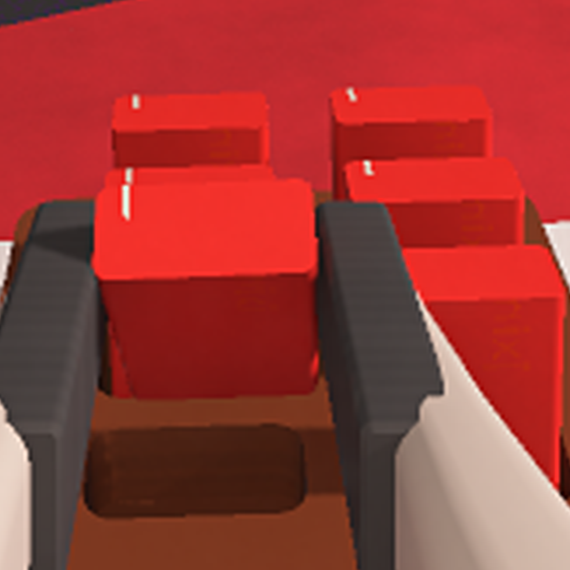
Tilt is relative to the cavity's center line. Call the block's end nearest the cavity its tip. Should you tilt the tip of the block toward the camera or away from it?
toward

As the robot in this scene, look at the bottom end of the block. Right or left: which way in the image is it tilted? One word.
right

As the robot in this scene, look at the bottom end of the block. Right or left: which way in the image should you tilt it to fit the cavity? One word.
left

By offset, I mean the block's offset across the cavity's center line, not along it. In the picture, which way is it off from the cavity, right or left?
right

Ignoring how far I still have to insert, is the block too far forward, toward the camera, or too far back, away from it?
It's too far back.

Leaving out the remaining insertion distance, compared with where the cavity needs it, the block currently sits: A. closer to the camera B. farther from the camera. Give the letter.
B
